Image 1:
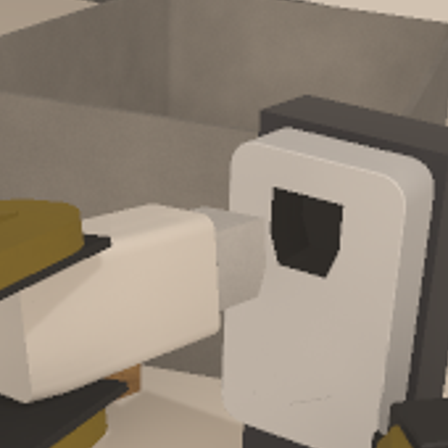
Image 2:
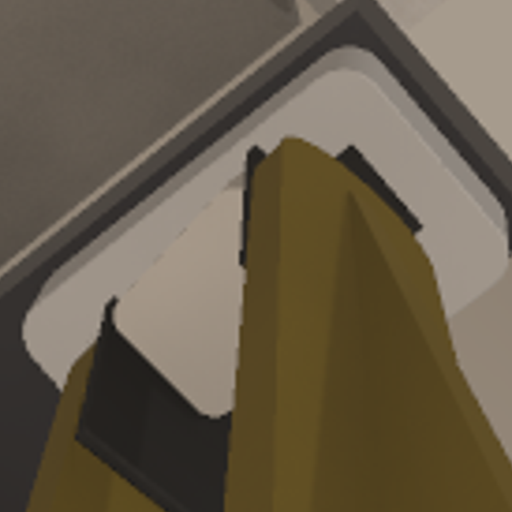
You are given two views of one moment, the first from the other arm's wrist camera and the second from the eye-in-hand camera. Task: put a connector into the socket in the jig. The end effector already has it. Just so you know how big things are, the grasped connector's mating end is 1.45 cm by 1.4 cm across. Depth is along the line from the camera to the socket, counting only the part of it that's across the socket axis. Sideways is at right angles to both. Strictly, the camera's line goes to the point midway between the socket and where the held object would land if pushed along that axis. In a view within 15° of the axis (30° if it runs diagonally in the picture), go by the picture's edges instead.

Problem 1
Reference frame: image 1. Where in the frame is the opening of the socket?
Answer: (304, 234)

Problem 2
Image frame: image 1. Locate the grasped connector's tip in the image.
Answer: (236, 252)

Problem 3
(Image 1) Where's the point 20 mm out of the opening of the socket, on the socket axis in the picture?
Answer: (247, 267)

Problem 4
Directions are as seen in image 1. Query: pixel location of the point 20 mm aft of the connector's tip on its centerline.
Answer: (150, 279)

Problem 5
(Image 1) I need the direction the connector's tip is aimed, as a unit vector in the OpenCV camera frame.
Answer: [0.57, -0.29, 0.77]

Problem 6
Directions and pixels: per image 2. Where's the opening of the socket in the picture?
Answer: (344, 219)

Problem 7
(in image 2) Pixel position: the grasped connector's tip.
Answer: (308, 226)

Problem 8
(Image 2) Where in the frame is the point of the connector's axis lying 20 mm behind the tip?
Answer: (278, 253)

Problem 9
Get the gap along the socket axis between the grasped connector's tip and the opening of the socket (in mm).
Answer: 15.0

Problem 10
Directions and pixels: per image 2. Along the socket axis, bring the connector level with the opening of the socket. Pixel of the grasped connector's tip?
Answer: (316, 190)

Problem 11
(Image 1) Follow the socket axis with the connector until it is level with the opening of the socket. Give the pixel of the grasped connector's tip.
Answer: (279, 228)

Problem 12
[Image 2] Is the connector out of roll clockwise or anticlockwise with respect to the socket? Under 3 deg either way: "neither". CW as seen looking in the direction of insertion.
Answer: Anticlockwise

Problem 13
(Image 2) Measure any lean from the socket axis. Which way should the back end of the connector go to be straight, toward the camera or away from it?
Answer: Away from the camera, by 8°.

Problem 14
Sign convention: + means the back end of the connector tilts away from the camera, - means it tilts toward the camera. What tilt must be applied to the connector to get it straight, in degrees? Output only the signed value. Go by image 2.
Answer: +8

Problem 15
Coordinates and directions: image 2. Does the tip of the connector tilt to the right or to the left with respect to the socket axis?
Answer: Right

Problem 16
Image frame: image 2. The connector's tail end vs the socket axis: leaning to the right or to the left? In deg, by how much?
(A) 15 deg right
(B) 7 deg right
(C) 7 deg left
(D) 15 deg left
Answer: C

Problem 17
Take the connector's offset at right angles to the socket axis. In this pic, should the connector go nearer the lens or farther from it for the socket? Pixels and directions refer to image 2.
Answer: Farther

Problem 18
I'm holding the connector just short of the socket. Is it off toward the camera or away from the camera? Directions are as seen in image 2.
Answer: It's off toward the camera.
